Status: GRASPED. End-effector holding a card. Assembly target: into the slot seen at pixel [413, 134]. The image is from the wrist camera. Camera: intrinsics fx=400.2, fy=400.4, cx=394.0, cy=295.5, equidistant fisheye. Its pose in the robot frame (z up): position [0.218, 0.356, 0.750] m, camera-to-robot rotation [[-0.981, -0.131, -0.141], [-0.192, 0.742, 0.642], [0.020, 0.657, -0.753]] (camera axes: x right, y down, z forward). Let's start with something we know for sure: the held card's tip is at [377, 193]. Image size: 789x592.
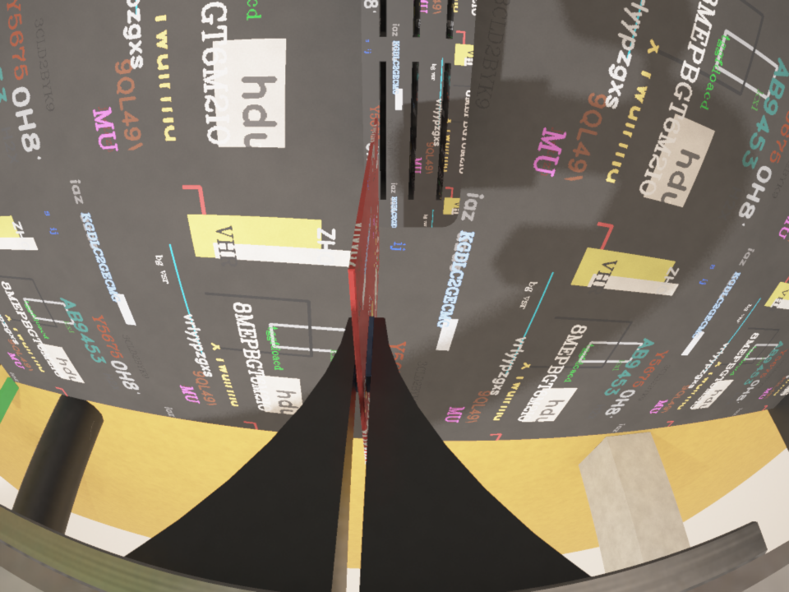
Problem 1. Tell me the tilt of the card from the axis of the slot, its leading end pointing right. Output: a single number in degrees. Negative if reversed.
1

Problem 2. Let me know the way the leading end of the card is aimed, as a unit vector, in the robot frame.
[-0.03, 0.05, -1.00]

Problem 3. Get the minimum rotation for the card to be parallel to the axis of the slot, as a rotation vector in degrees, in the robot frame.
[-3, -2, 0]

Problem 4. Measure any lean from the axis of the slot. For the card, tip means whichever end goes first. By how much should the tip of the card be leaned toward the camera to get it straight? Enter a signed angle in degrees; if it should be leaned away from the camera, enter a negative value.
3°

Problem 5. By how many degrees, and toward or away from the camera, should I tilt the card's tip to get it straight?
3 degrees, toward the camera.

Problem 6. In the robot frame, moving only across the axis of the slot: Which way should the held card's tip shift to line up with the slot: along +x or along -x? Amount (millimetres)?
-x, 10.1 mm

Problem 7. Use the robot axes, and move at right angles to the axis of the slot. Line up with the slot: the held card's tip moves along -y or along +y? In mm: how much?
-y, 17.6 mm

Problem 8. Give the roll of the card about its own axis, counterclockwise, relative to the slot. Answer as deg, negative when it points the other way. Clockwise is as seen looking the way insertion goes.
0

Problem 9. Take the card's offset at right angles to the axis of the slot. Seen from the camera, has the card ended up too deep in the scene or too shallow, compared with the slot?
Too deep

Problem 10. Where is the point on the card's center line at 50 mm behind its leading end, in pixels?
[370, 277]

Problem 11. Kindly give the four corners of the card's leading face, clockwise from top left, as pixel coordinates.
[375, 121], [377, 121], [379, 256], [377, 256]

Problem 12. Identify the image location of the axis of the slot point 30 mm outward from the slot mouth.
[419, 164]

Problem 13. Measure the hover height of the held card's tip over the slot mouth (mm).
19.1 mm

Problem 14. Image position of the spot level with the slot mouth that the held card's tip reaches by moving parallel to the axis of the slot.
[378, 172]

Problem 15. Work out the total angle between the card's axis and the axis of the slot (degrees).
3 degrees
